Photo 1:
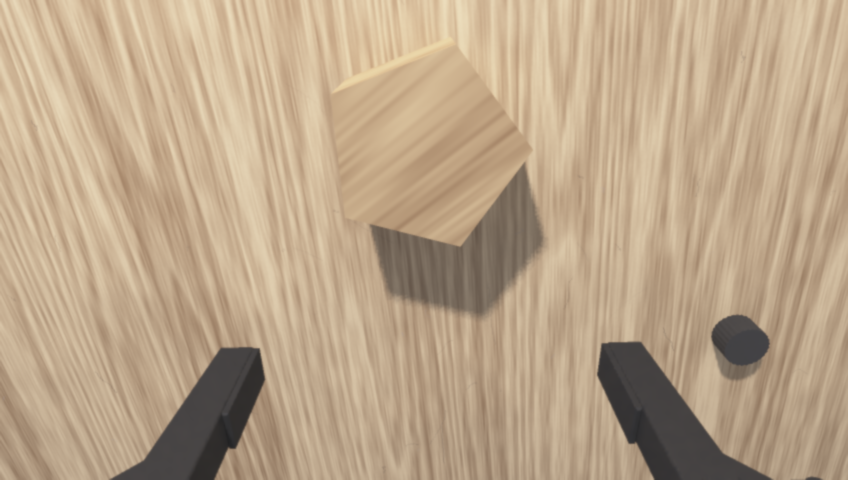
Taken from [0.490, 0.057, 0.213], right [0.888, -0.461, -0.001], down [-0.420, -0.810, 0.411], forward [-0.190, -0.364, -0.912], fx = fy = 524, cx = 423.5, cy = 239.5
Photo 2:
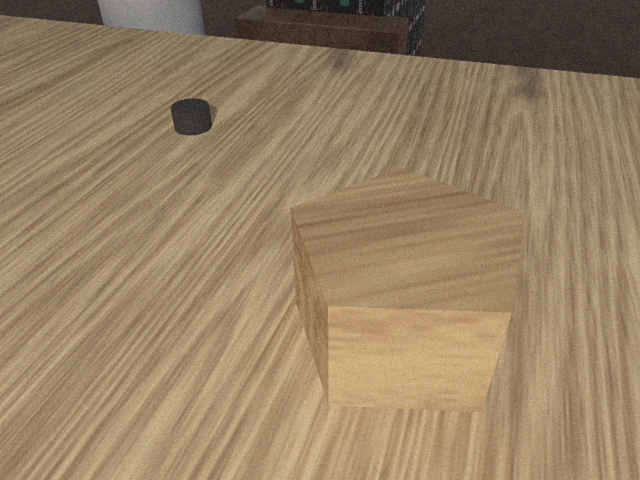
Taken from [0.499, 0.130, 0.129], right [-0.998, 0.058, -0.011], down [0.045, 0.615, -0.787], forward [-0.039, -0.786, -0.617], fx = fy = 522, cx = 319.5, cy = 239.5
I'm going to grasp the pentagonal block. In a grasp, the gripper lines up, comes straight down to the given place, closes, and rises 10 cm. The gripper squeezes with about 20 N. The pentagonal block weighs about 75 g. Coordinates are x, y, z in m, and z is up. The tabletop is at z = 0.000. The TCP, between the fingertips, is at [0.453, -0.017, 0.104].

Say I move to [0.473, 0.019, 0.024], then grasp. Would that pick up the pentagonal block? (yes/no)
yes

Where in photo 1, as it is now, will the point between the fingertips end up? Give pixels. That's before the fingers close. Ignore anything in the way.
[433, 128]

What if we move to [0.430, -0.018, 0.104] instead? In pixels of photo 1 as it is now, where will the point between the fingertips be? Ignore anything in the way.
[353, 397]

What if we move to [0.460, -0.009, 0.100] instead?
[442, 318]
